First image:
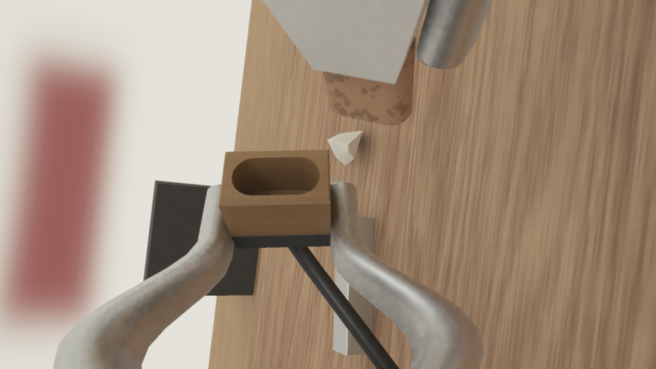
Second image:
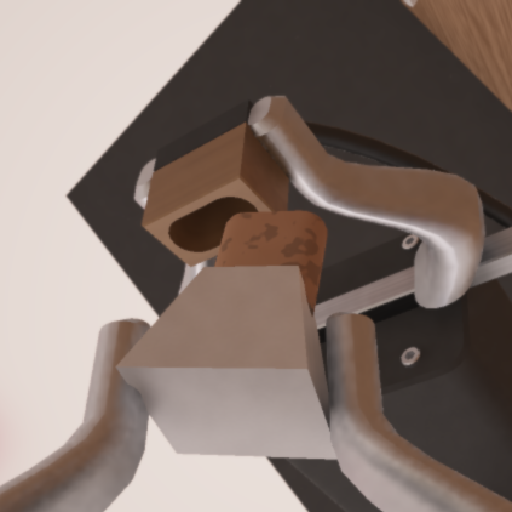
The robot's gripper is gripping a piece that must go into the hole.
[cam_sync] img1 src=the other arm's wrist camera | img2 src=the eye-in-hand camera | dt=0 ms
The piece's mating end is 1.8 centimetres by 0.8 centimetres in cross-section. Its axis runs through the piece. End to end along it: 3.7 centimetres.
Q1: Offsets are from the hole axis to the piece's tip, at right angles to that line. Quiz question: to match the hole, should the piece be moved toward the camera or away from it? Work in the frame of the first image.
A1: Toward it
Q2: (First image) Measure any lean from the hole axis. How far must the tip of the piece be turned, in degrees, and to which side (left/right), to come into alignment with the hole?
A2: 6 degrees, left
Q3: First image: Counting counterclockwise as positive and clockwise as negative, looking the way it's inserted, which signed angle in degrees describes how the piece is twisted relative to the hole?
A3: -23°
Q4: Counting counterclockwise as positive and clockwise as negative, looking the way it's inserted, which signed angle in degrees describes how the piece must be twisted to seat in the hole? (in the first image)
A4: 23°
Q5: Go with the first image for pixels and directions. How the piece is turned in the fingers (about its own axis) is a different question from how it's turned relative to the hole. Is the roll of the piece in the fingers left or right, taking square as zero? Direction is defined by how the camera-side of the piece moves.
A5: right
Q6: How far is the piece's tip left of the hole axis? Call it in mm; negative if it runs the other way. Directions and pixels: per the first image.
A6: -21.0
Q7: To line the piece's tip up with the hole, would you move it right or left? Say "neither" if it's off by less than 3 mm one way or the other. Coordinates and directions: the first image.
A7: left
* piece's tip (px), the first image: (369, 107)
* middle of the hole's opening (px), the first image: (275, 175)
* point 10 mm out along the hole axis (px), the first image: (271, 149)
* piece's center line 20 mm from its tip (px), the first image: (364, 26)
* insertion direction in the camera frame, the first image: [-0.01, 0.54, 0.84]
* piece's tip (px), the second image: (276, 227)
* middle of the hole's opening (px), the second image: (213, 225)
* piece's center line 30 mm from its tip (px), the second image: (244, 374)
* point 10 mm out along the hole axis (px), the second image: (208, 262)
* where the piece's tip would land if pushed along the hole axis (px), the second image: (281, 163)
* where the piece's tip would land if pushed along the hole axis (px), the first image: (364, 153)
